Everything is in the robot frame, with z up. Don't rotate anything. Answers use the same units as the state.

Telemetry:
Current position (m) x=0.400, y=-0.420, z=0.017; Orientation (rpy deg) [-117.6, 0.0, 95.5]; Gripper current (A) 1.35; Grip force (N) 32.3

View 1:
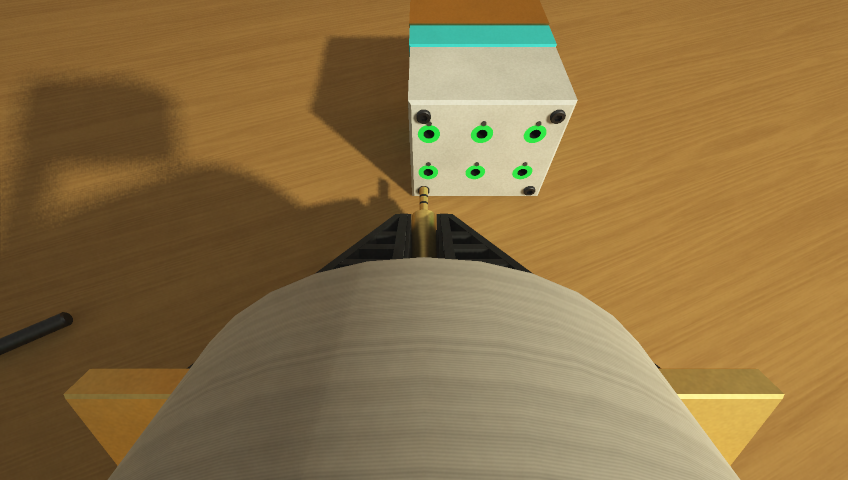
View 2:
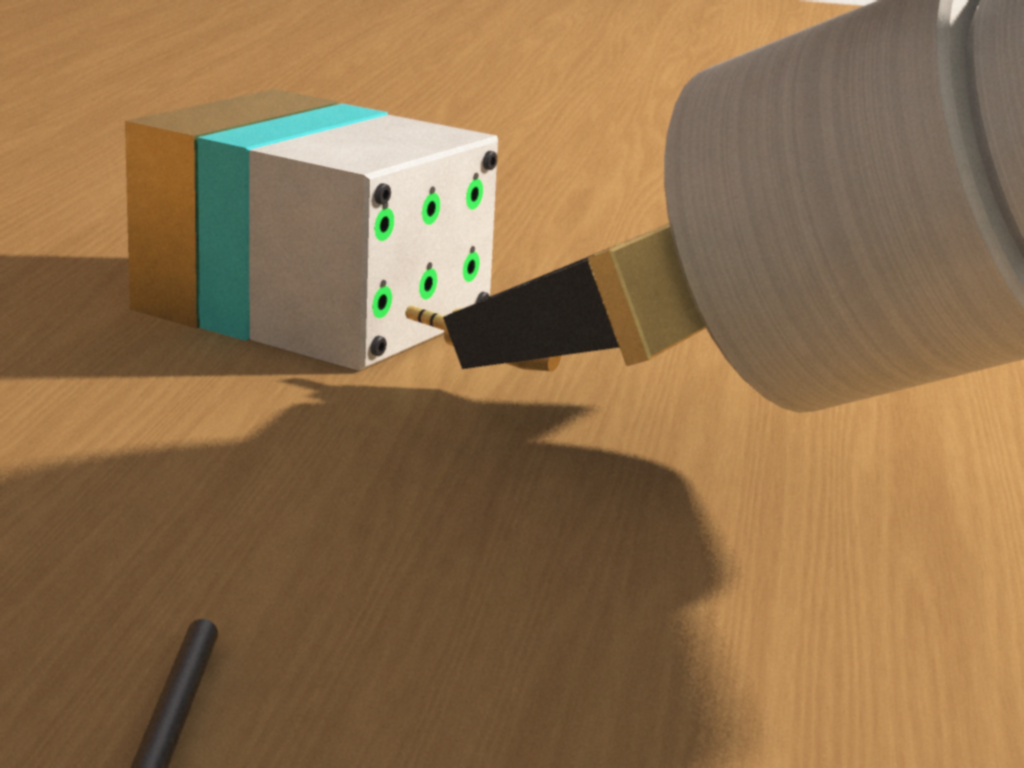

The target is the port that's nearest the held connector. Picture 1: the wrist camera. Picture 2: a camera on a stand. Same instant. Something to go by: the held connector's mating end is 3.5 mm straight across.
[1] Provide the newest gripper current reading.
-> 1.35 A
